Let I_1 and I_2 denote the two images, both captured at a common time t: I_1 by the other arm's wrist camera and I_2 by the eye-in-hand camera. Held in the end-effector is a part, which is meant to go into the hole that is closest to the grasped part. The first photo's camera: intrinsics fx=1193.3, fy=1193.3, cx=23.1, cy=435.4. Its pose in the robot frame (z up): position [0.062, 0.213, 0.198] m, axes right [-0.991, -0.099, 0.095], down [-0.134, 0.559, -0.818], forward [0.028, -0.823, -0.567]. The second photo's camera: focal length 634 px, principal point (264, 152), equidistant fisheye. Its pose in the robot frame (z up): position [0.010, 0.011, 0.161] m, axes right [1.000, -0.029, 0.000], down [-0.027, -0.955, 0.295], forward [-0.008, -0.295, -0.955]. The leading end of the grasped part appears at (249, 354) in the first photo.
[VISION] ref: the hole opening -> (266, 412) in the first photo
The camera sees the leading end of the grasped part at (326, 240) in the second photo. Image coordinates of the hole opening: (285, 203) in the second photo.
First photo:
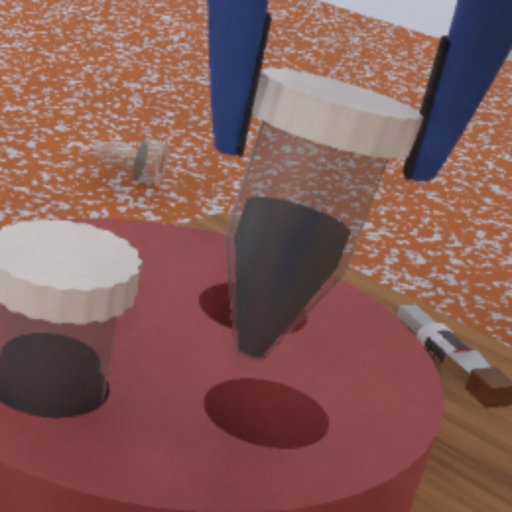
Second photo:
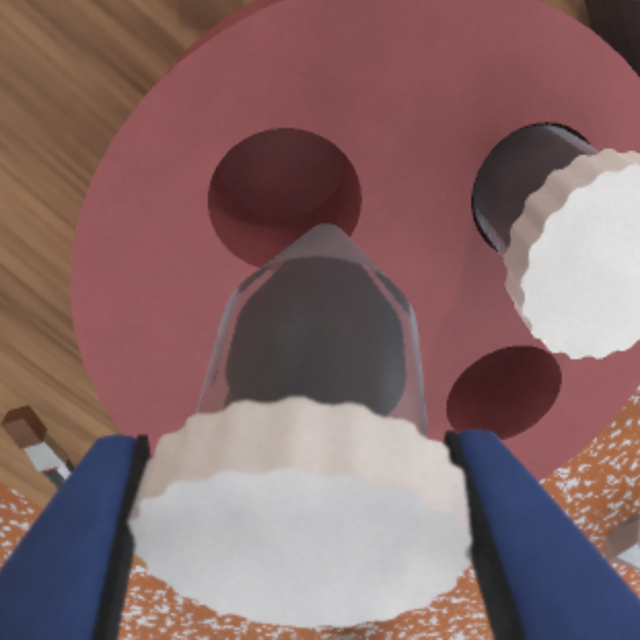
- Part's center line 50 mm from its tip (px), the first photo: (321, 150)
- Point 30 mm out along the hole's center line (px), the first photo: (293, 303)
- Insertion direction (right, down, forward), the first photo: [-0.09, 0.82, 0.57]
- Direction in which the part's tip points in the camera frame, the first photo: [-0.23, 0.86, 0.45]
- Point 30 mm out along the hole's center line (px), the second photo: (290, 275)
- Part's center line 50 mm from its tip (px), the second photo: (306, 471)
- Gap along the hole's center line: 14.2 mm
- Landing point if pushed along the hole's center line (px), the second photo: (319, 210)
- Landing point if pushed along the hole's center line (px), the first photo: (237, 404)
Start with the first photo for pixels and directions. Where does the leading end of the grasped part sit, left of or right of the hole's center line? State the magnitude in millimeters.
Left, 7.1 mm
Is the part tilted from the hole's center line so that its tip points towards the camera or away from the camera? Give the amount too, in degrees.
Towards, 9.1°
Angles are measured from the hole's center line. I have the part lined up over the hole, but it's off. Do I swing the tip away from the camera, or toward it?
Away from the camera.
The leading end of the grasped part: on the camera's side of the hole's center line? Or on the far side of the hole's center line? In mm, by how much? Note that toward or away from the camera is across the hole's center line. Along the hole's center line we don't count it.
Far side, 0.5 mm
